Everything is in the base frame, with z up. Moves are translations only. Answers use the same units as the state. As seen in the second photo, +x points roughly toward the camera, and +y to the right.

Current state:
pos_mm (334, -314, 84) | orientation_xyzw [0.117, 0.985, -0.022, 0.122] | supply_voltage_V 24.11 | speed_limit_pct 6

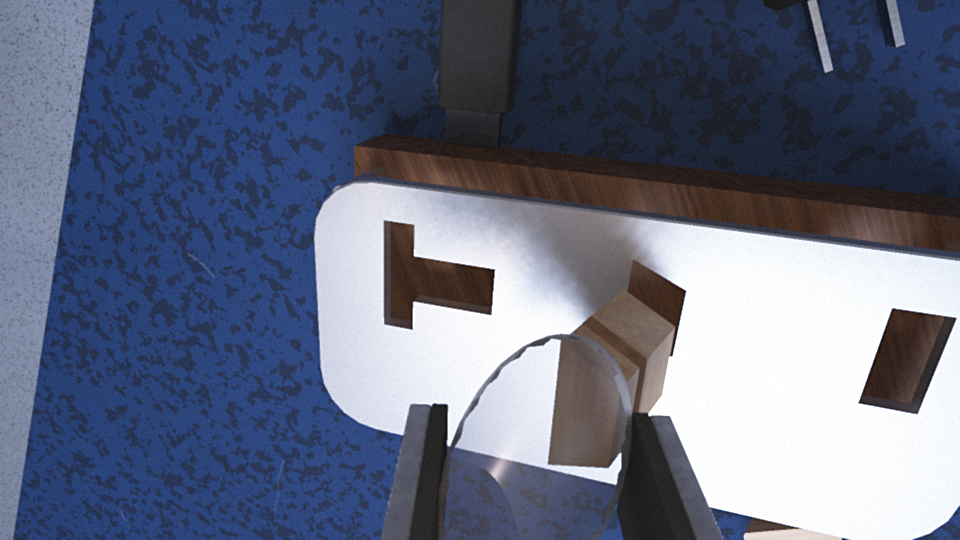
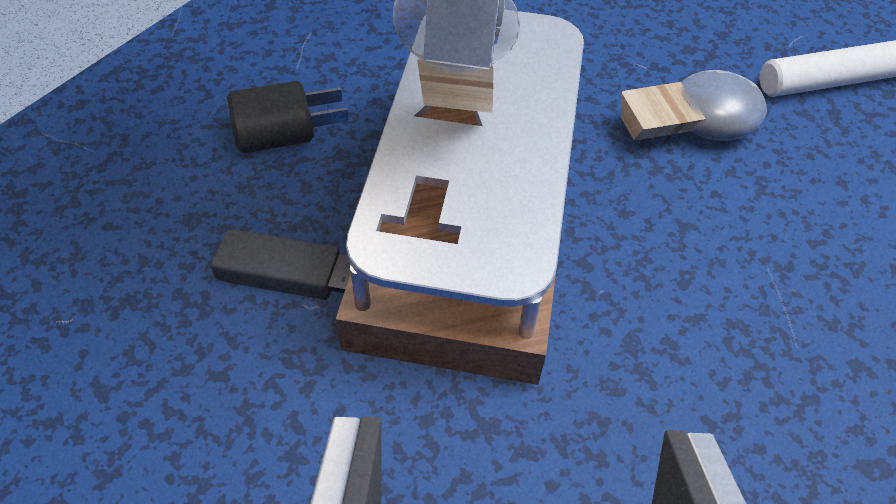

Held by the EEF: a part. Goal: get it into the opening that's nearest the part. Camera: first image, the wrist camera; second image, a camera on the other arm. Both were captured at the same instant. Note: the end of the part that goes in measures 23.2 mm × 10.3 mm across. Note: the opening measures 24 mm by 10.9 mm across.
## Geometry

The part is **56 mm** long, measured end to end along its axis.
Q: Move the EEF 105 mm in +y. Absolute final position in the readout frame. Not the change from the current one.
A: (334, -209, 84)
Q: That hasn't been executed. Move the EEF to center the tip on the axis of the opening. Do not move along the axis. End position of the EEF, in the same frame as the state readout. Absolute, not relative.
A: (332, -317, 84)
